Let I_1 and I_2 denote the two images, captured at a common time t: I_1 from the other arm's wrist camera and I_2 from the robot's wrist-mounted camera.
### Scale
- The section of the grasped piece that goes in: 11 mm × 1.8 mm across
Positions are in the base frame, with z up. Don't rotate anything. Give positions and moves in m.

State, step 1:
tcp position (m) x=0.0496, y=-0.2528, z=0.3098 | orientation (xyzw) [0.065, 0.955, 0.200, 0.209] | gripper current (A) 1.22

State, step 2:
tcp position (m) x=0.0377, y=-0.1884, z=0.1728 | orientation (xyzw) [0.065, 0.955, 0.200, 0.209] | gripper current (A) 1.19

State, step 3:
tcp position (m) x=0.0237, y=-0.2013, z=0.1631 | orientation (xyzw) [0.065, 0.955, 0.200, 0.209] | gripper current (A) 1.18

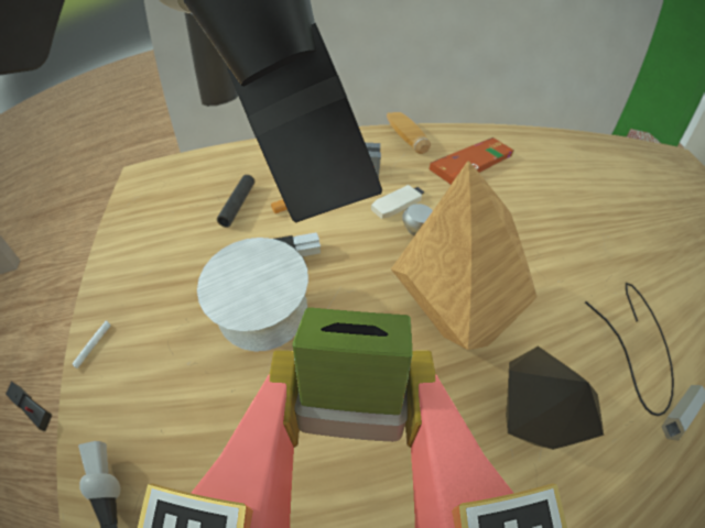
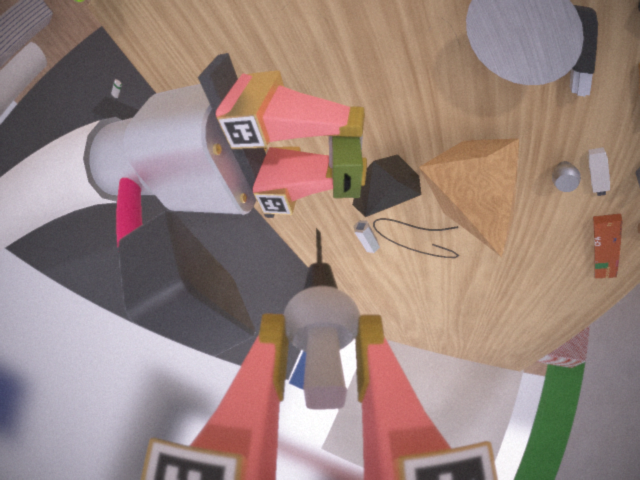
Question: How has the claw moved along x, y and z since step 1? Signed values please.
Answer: x=-0.0259, y=0.0515, z=-0.1467

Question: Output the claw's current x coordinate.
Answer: 0.0237

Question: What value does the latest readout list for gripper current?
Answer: 1.18 A
